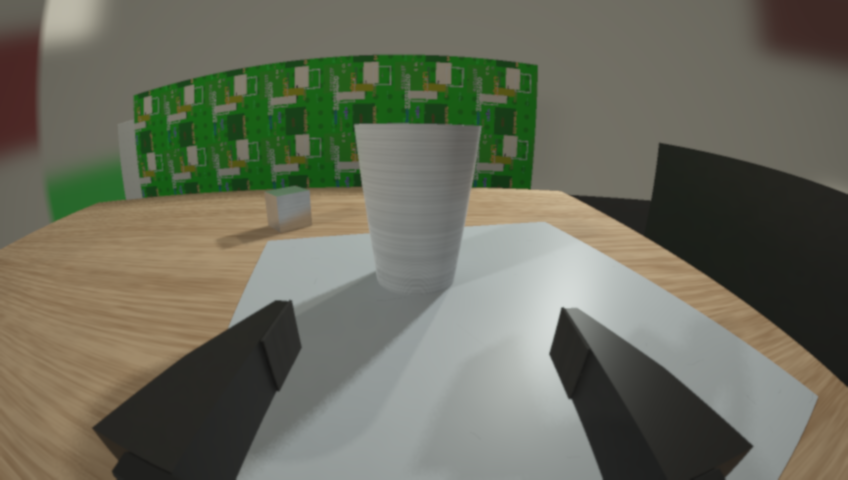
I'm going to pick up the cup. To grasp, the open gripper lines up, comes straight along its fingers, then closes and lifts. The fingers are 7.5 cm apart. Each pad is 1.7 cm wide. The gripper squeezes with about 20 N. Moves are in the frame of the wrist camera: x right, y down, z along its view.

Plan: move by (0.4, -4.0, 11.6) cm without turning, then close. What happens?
A finger hits the cup on the way in.

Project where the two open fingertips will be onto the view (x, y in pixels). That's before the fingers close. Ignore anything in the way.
(371, 215) and (490, 218)

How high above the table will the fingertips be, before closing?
4.8 cm
